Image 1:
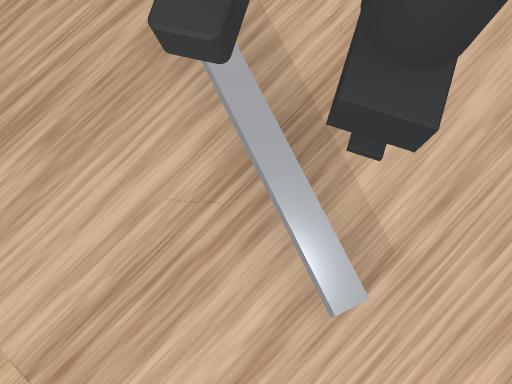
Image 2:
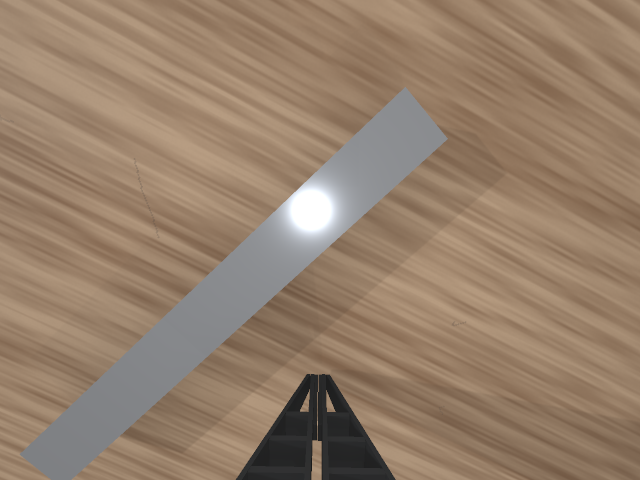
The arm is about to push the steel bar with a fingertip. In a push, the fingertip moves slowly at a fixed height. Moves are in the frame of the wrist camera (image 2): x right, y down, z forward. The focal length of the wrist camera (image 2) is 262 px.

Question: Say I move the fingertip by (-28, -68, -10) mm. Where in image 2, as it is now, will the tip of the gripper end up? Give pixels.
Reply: (243, 213)

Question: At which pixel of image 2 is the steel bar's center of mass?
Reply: (225, 299)

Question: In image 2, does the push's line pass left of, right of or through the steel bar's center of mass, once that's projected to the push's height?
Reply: Right of it

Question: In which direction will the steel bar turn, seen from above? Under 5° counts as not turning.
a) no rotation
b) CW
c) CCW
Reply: c
